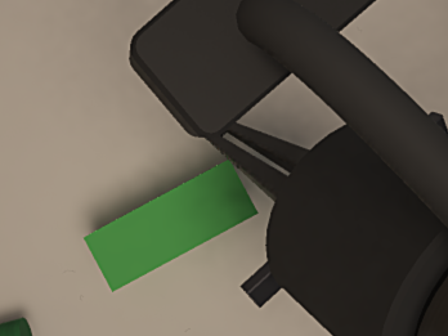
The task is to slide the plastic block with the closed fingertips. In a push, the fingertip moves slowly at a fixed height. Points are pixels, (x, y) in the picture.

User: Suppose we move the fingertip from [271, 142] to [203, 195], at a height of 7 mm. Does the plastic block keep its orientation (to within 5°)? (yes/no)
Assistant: yes

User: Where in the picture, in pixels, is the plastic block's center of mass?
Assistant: [169, 223]
